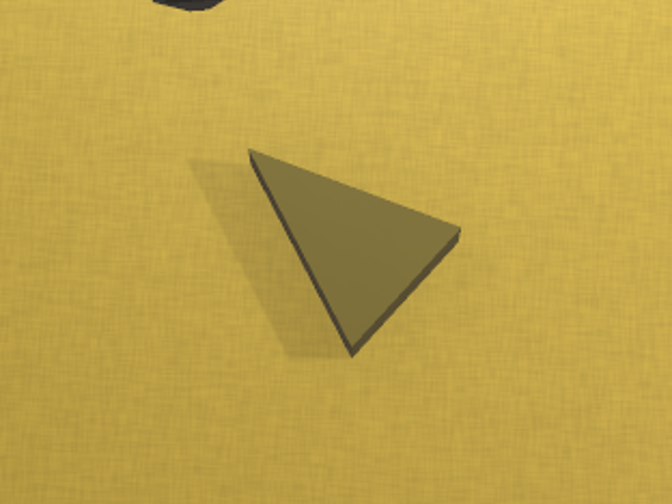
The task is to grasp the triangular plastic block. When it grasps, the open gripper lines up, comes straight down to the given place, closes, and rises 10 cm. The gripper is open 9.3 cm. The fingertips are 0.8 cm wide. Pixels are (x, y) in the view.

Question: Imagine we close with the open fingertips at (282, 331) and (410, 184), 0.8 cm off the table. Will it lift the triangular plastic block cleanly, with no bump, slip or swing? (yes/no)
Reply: yes
